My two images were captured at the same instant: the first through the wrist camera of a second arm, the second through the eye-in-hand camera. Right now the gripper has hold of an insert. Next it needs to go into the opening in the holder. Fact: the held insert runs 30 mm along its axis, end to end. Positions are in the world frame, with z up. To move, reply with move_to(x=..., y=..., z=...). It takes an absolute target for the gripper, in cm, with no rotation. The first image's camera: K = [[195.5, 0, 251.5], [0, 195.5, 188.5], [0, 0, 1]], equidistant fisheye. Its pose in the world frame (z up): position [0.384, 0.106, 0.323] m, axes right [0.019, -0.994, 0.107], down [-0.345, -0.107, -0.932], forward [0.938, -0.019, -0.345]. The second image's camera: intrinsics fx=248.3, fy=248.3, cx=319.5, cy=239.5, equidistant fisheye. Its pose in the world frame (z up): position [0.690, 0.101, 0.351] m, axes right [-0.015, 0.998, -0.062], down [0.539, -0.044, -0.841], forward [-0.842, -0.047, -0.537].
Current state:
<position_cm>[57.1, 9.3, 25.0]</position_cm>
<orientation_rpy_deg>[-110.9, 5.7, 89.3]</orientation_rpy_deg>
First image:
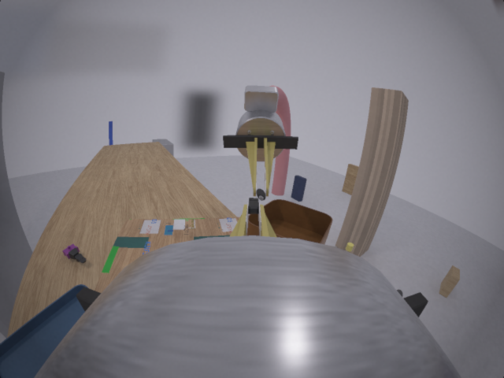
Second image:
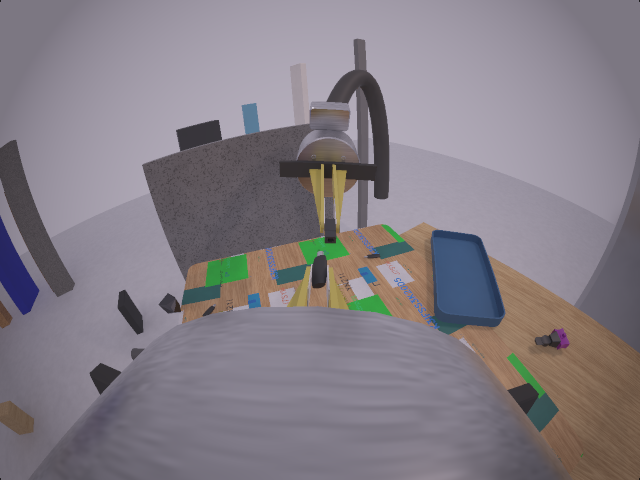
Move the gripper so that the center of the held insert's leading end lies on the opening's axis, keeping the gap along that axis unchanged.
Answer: move_to(x=57.1, y=10.0, z=25.1)

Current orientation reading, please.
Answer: [-110.9, 5.7, 89.3]
